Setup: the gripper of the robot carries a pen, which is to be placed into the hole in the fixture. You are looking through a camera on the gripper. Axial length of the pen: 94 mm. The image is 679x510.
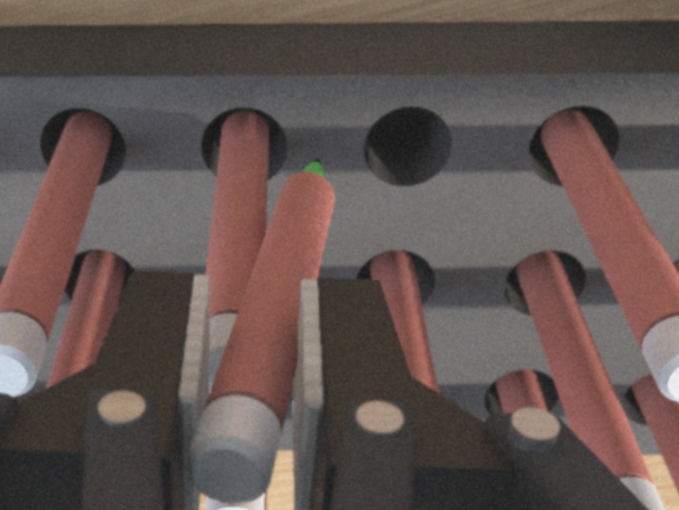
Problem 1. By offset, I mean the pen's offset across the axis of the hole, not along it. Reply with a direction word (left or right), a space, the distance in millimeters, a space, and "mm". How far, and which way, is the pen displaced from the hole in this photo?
left 16.9 mm
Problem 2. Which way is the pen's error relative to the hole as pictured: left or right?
Left
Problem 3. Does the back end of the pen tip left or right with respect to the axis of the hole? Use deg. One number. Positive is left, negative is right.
6
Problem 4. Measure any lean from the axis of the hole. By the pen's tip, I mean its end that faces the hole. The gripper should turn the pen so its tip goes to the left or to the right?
So the tip goes to the left.
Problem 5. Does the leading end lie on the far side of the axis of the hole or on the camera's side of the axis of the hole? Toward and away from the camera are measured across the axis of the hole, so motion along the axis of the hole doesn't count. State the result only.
Camera's side
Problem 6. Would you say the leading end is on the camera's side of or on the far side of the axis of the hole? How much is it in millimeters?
Camera's side, 3.9 mm
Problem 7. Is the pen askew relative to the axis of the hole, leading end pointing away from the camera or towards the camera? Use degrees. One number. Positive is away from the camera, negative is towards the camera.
8
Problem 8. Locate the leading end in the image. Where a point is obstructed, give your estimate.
[317, 160]
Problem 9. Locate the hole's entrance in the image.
[407, 147]
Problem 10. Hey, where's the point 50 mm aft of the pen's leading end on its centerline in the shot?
[282, 285]
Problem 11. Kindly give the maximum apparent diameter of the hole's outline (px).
90 px
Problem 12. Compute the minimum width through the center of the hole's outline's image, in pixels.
78 px
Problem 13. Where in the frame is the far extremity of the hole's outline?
[412, 185]
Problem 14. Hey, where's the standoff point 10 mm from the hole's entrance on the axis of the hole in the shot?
[413, 172]
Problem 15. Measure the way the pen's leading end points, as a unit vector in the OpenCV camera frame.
[0.17, -0.52, 0.84]
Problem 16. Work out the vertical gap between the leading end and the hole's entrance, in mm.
6.8 mm
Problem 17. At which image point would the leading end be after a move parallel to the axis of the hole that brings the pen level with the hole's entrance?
[316, 144]
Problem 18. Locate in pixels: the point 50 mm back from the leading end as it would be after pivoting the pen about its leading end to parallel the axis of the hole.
[327, 318]
